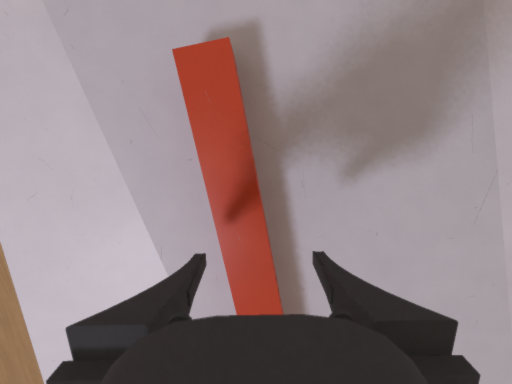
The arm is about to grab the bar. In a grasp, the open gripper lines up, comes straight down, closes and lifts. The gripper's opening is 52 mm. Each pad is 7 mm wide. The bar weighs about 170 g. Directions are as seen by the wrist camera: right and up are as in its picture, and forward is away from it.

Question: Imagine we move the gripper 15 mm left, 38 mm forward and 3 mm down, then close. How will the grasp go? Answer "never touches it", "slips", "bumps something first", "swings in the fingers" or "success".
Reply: success

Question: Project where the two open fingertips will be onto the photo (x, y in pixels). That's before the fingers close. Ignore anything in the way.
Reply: (194, 247) and (274, 245)

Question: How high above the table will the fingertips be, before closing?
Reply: 16 mm

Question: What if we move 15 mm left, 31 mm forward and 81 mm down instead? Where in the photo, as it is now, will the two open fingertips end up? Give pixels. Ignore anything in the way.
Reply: (191, 376) and (275, 375)

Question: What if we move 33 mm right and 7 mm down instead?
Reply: (273, 273) and (379, 271)

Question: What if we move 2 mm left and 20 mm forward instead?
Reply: (209, 249) and (300, 247)

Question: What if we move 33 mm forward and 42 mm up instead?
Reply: (217, 177) and (299, 176)

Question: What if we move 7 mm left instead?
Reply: (190, 258) and (297, 256)

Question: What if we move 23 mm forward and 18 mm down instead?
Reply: (214, 278) and (303, 277)

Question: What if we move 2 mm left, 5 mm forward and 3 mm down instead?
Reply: (203, 261) and (305, 259)
